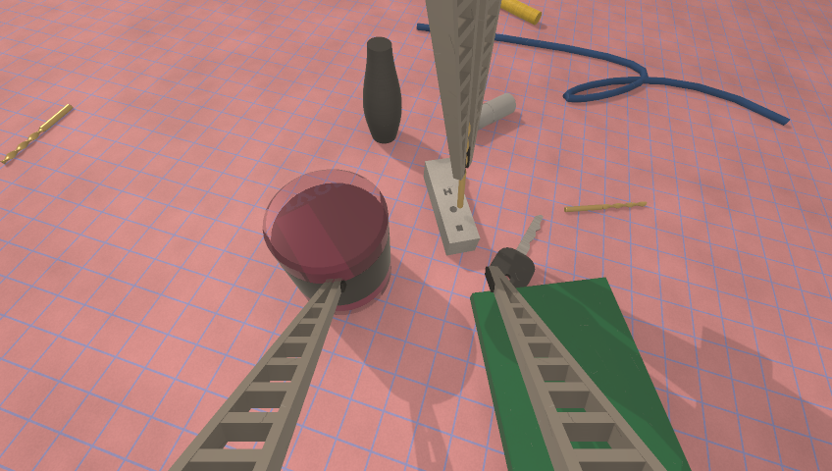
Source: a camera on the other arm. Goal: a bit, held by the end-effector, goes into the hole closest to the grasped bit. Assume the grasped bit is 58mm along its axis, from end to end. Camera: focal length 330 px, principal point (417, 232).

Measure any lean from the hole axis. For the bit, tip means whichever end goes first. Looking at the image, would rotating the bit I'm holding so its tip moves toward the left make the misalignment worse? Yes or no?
No
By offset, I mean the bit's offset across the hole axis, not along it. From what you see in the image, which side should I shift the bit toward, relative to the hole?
The left
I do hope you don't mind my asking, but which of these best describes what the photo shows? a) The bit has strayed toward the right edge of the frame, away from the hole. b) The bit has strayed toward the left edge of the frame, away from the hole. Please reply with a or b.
a
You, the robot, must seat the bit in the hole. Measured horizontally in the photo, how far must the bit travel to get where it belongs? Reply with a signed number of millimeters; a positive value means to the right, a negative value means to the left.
-3 mm
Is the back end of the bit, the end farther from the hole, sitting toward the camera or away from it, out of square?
Away from it
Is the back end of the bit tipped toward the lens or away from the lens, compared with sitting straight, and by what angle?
Away from the lens, 5.2°
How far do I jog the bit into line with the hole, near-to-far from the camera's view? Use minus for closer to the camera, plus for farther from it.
+1 mm
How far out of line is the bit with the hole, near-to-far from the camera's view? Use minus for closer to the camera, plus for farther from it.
-1 mm
